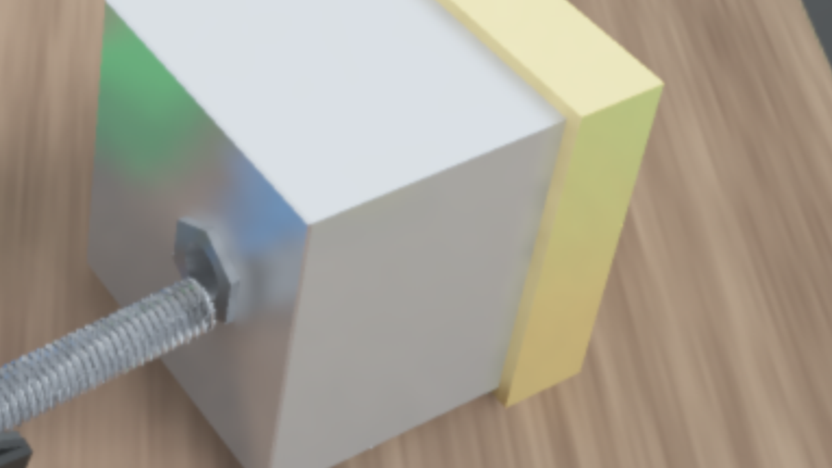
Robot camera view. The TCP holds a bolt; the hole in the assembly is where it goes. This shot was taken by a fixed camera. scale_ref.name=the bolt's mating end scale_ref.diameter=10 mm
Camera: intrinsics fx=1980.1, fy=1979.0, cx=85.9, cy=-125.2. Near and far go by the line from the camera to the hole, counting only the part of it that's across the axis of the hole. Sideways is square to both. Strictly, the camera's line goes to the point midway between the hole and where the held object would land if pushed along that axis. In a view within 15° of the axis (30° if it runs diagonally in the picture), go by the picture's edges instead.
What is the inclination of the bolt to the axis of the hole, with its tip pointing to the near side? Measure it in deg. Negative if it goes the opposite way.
-2.2
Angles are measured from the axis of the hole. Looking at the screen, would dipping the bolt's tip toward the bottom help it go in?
Yes
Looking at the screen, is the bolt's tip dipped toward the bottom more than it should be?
No
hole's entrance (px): [201, 271]
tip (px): [199, 303]
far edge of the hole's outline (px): [189, 276]
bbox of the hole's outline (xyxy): [185, 242, 217, 299]
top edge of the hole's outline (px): [189, 243]
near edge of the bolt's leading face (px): [211, 299]
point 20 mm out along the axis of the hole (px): [100, 312]
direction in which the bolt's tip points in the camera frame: [0.83, -0.29, 0.48]
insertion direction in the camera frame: [0.86, -0.26, 0.43]
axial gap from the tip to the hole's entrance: 2 mm
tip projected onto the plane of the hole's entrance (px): [208, 300]
